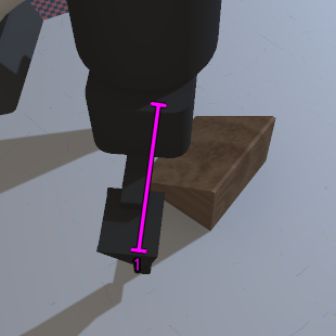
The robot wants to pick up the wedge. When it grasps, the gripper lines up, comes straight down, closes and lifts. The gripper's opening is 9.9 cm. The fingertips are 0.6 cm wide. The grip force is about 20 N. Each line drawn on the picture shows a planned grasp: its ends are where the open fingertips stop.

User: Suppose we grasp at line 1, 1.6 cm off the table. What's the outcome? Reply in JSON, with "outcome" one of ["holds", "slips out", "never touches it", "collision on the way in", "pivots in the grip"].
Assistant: {"outcome": "never touches it"}
